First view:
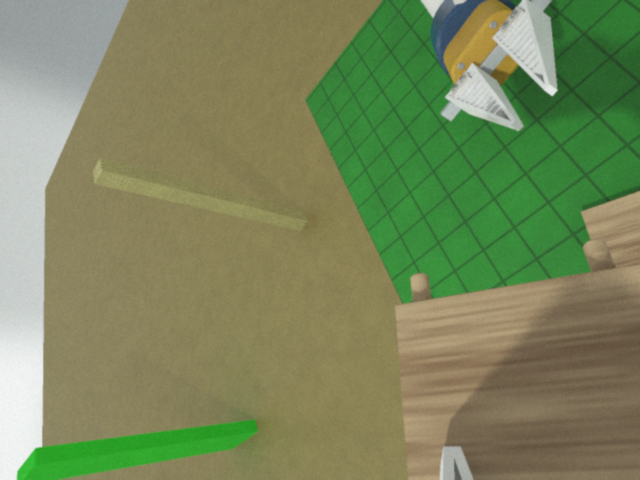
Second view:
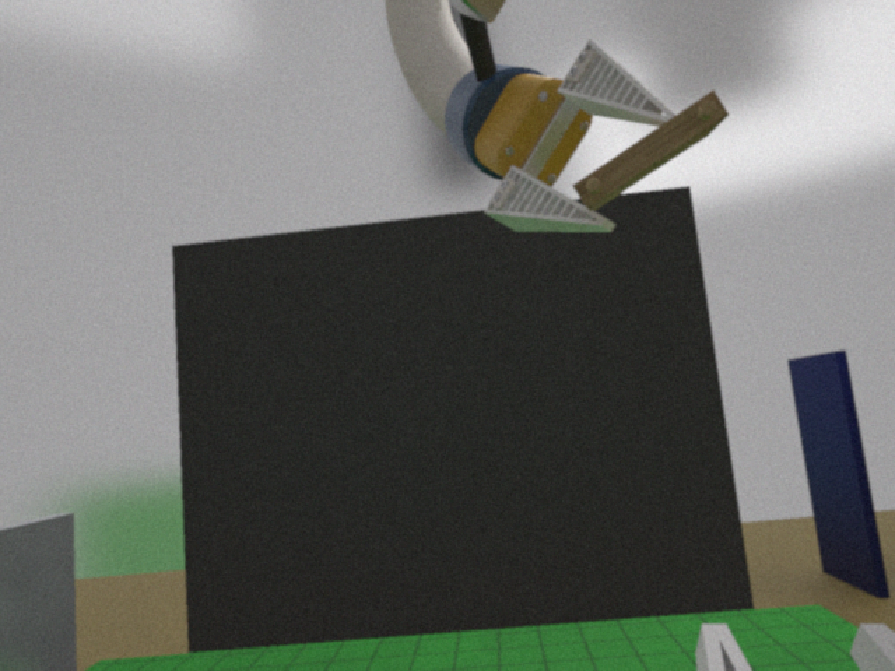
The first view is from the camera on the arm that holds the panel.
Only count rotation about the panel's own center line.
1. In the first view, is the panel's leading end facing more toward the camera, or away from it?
Away

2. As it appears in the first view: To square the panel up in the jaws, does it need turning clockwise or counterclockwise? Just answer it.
Clockwise

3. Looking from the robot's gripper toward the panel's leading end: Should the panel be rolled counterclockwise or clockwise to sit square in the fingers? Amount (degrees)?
Clockwise, 25°
